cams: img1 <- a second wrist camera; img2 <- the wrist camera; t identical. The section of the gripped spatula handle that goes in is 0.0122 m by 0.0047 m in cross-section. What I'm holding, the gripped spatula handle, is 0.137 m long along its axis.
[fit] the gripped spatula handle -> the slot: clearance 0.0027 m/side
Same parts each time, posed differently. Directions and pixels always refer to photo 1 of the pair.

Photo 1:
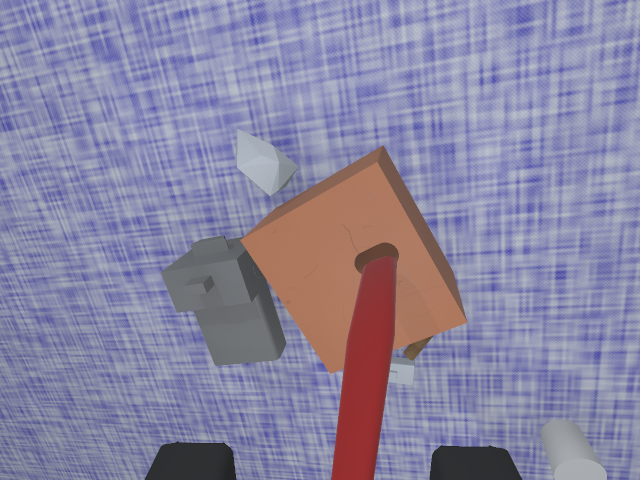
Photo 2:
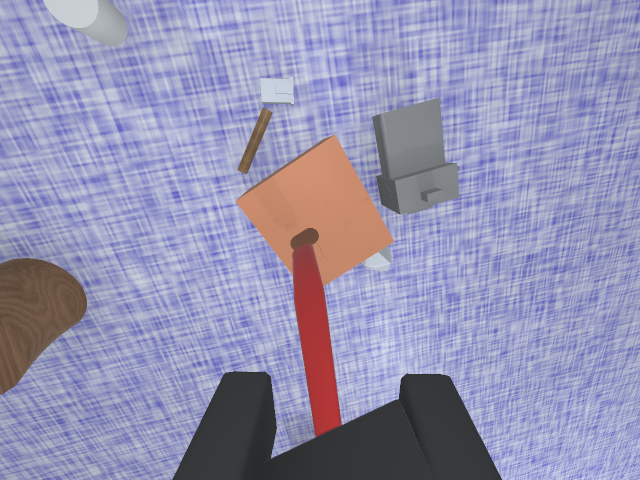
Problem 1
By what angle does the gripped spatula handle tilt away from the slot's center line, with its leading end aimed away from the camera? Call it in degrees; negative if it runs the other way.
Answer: 1

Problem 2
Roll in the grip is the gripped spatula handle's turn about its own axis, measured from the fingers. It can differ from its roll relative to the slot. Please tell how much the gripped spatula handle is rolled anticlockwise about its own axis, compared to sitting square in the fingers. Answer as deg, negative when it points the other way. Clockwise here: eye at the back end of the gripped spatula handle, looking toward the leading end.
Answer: 24
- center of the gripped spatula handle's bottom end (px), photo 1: [380, 261]
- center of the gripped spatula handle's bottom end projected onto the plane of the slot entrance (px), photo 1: [381, 254]

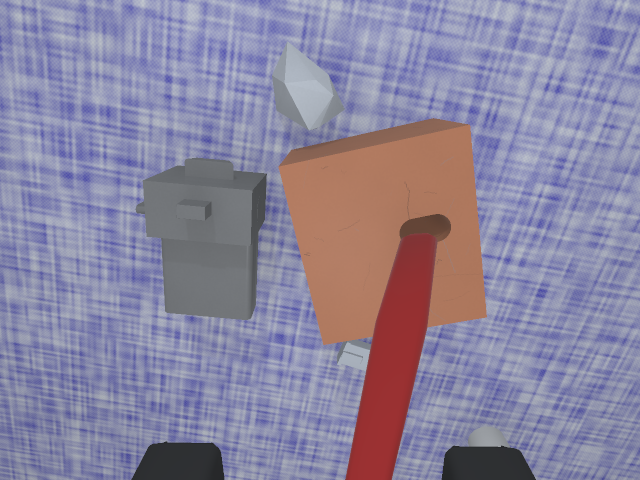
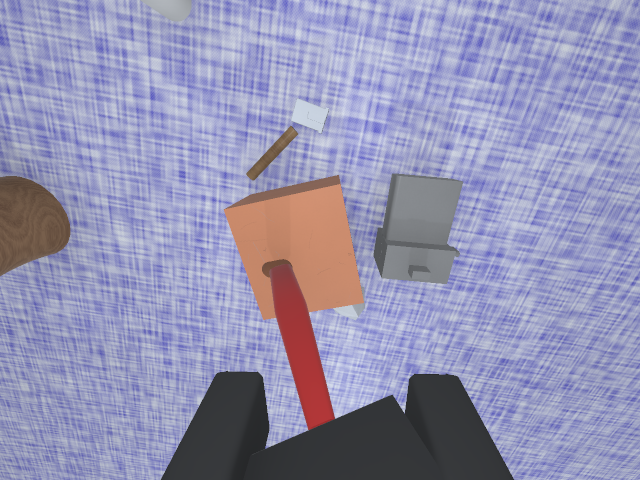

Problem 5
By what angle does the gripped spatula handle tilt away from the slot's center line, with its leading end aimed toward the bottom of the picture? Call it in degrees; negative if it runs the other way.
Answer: -7

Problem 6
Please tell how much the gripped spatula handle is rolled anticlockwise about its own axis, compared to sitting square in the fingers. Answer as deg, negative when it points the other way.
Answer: 12
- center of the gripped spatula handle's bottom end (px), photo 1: [419, 237]
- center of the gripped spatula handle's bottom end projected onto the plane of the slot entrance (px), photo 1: [418, 235]

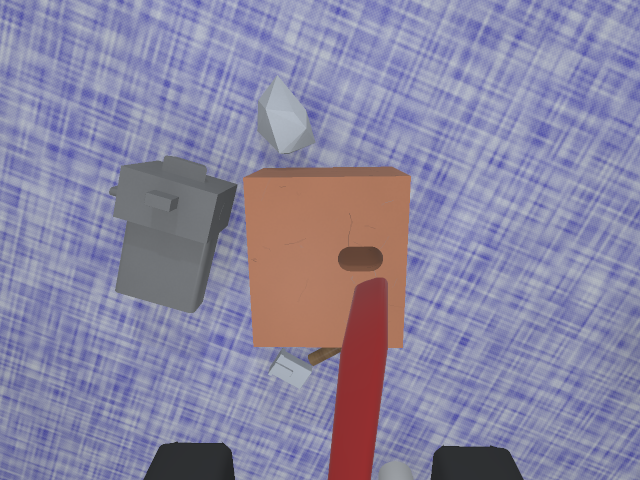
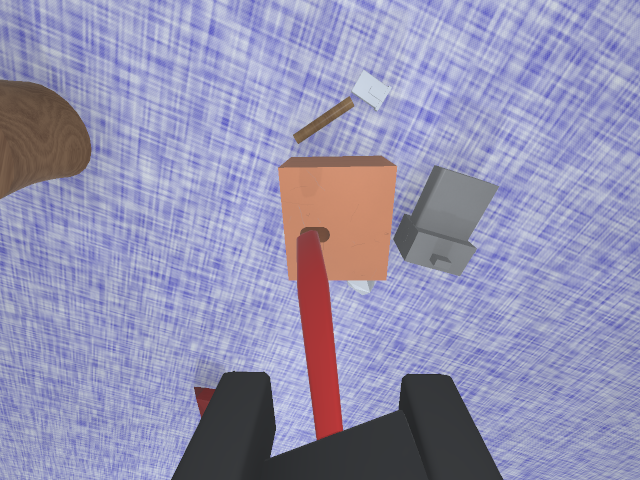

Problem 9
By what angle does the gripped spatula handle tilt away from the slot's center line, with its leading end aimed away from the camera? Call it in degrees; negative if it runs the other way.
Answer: 2

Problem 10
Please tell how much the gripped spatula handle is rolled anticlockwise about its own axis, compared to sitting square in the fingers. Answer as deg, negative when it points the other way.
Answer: 22
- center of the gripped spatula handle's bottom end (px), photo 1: [371, 282]
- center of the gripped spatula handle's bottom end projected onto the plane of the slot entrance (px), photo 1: [368, 272]

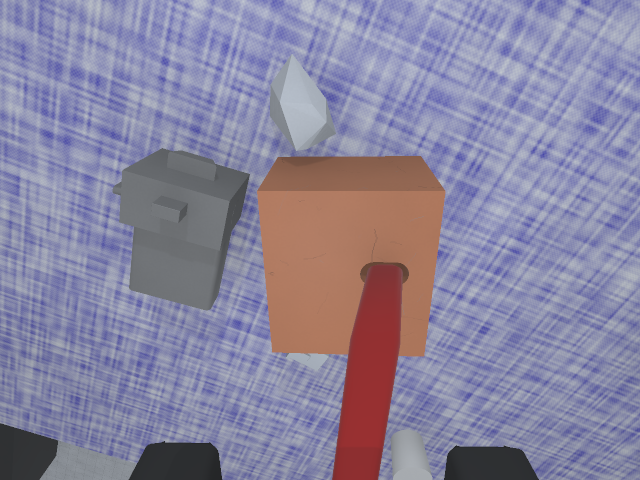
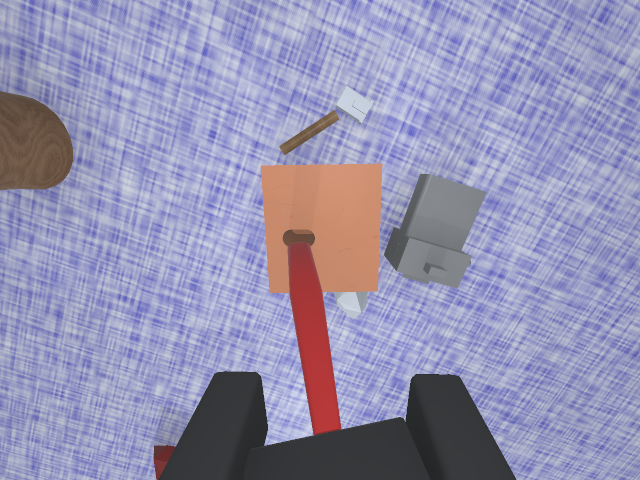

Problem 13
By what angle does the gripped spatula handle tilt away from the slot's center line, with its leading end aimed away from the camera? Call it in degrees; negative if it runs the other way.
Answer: 10

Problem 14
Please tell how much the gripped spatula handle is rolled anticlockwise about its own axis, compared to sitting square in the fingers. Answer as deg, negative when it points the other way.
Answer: 3
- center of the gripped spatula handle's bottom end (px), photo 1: [385, 268]
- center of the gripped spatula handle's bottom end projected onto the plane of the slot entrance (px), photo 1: [385, 266]

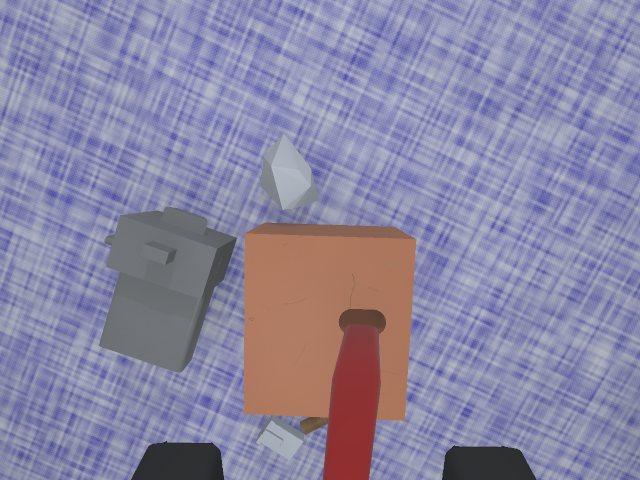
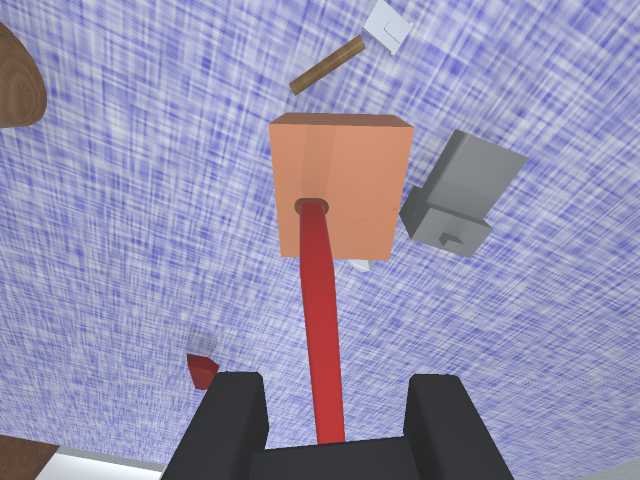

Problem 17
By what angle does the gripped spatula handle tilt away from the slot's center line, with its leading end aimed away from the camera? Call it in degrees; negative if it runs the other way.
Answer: 6

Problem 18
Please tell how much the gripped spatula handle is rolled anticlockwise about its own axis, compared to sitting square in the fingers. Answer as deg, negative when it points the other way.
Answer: -3
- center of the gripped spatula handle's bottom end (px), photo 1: [362, 328]
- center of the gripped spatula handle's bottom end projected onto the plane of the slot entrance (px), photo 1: [361, 328]

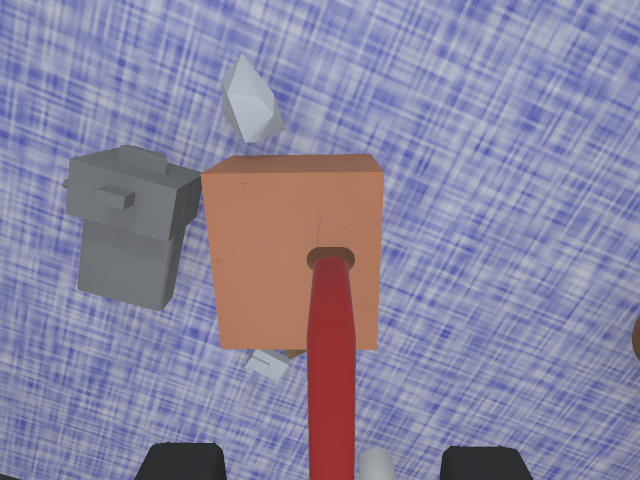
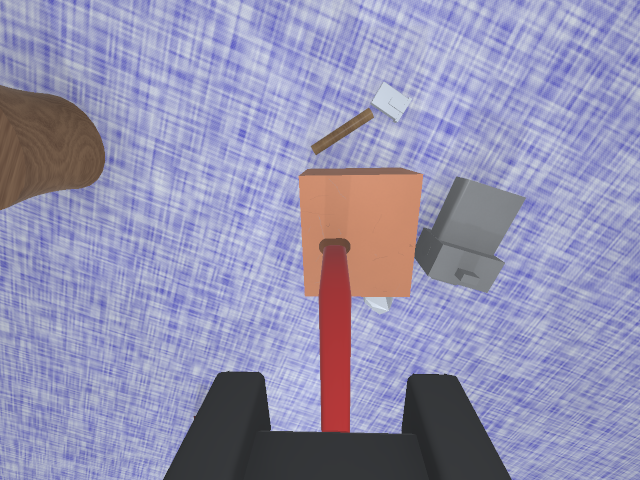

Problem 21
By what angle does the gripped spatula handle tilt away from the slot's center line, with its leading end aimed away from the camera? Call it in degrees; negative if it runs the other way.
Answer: 0

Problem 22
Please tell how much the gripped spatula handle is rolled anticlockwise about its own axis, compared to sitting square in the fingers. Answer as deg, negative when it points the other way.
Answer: 0
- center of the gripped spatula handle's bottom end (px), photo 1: [330, 260]
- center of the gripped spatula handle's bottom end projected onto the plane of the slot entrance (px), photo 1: [330, 259]
